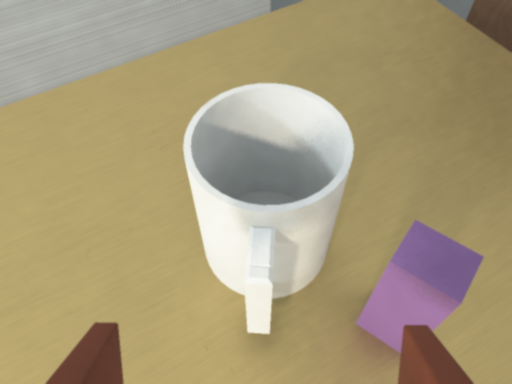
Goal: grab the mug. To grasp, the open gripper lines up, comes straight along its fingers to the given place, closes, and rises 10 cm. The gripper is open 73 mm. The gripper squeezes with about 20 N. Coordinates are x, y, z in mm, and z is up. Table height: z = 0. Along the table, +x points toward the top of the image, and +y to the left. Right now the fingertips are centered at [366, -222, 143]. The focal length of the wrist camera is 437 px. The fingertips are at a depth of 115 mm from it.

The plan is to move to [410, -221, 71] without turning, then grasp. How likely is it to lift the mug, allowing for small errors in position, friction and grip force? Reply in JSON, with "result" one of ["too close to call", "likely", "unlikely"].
{"result": "likely"}

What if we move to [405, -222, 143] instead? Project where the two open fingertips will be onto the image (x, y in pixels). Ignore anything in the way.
[141, 230] and [374, 231]
